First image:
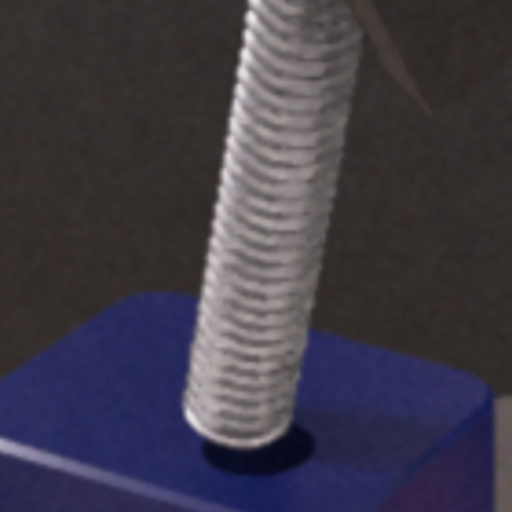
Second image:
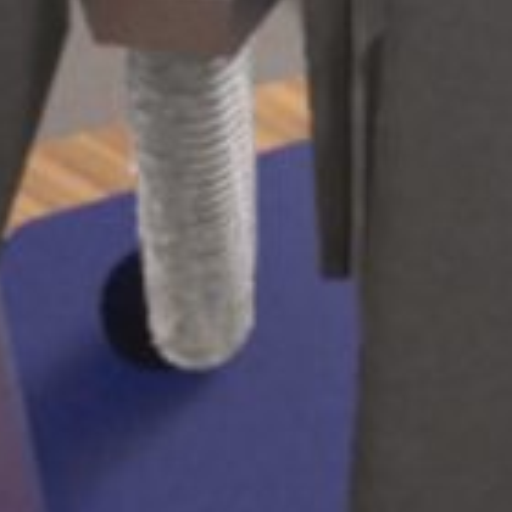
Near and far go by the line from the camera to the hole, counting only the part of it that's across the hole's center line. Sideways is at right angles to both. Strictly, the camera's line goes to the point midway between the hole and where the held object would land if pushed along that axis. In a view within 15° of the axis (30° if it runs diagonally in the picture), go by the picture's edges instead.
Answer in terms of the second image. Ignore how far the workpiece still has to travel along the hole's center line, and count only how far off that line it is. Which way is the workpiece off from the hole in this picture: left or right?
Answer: right
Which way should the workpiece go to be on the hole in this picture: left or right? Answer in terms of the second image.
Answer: left
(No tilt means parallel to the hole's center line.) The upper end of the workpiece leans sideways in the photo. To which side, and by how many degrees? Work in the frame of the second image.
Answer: Left, 14.5°
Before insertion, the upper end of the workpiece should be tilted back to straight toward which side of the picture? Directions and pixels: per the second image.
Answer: Right
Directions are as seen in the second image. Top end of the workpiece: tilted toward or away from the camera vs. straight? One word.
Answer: toward
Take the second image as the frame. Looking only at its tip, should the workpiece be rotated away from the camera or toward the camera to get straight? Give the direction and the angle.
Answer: Toward the camera, 9.9°
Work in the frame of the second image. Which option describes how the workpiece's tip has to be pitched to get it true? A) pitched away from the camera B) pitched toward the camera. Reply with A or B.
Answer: B
